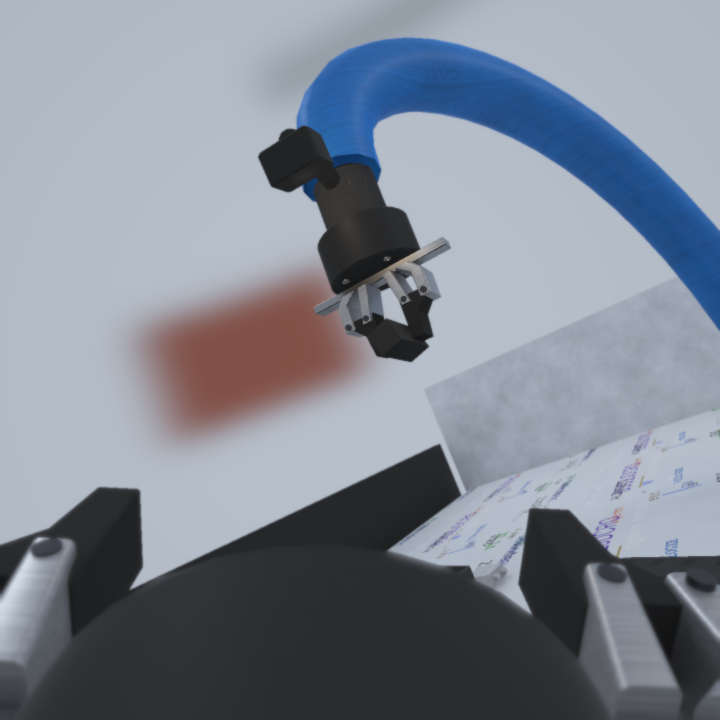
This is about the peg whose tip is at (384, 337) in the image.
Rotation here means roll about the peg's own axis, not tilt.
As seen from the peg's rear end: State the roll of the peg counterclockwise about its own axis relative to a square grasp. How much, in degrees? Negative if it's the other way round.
-17

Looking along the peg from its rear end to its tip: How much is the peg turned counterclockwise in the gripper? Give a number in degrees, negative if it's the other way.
-17

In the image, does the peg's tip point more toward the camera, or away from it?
Toward

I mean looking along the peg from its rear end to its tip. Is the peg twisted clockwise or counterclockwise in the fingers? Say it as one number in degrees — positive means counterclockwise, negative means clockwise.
-17
